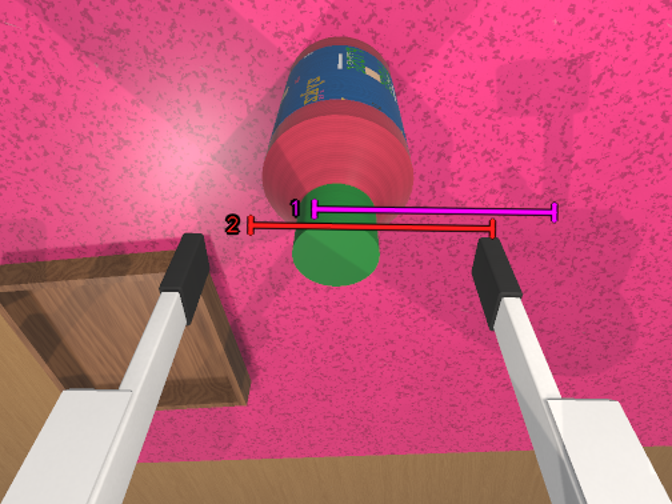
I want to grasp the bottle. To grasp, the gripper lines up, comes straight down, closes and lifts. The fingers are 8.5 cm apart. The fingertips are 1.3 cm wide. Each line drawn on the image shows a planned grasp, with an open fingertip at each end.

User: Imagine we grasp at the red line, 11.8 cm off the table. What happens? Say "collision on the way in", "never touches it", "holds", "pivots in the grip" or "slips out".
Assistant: holds
